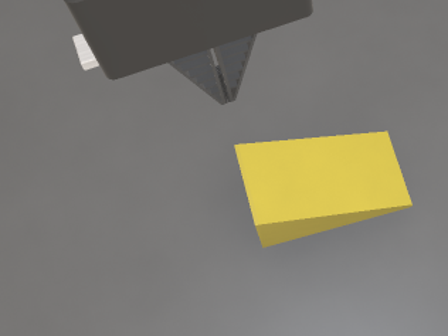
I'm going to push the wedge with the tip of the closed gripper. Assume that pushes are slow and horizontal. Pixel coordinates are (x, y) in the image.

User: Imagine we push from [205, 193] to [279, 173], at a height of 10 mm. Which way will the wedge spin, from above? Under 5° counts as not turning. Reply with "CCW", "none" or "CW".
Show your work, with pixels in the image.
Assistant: In the image, it goes mostly right.
The center of mass is at [305, 186].
The push's line passes above the center of mass.
Pushing right, above the center of mass, turns it clockwise.
Answer: CW
